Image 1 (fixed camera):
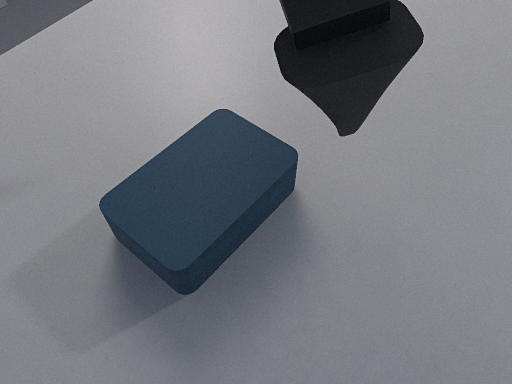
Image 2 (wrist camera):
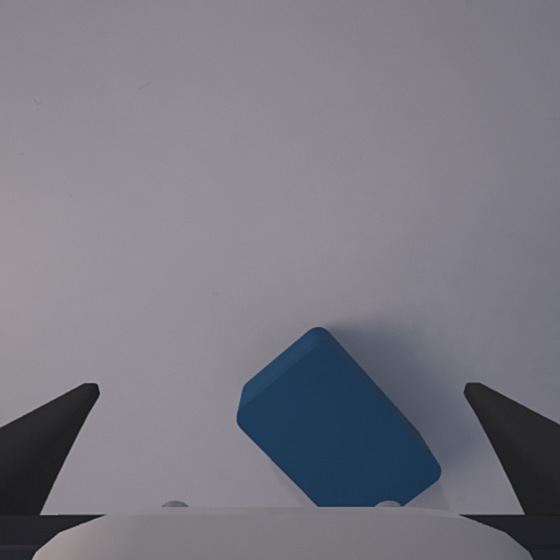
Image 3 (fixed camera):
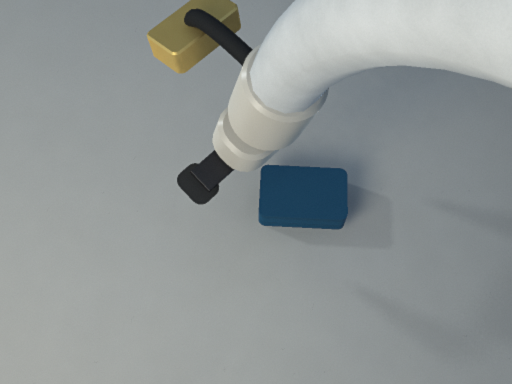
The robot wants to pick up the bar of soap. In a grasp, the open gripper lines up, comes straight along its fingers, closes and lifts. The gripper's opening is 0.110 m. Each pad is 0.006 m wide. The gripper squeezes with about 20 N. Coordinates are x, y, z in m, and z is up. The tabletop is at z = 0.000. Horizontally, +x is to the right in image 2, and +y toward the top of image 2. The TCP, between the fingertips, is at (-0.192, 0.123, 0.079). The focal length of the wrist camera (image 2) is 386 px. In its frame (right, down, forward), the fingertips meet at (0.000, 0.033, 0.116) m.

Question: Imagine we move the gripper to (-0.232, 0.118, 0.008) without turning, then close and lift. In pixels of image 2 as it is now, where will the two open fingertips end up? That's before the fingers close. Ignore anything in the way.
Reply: (85, 331) and (312, 330)

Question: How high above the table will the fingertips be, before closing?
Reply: 0.008 m

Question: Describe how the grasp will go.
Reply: A finger hits the bar of soap on the way in.
